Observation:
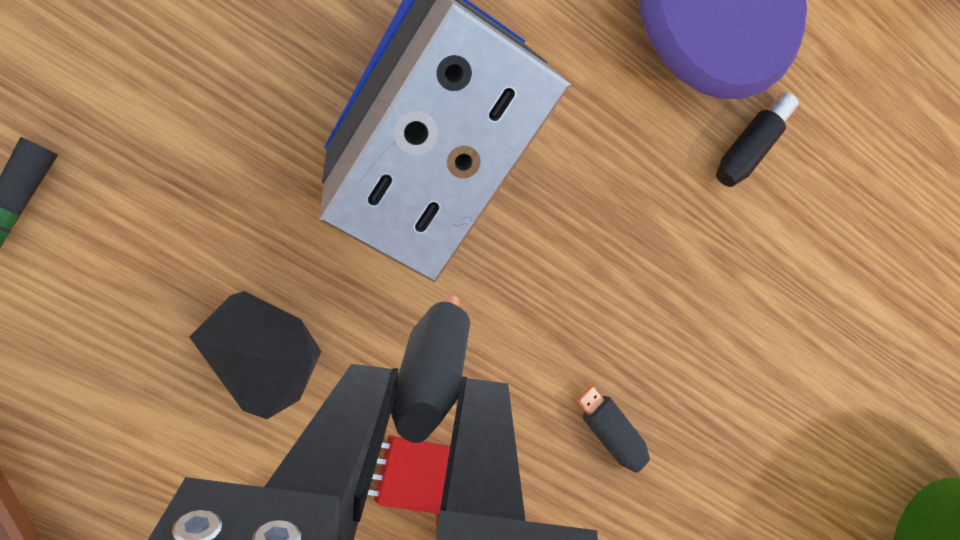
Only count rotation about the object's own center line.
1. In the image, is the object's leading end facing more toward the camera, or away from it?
Away

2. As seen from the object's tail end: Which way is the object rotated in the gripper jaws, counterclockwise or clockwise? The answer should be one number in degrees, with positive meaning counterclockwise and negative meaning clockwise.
-31

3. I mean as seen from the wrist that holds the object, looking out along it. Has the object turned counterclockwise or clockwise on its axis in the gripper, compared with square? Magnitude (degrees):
Clockwise, 31 degrees

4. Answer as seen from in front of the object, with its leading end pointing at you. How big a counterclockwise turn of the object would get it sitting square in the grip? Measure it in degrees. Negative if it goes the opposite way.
-31

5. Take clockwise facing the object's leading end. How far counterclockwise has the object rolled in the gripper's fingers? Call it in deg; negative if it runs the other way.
31
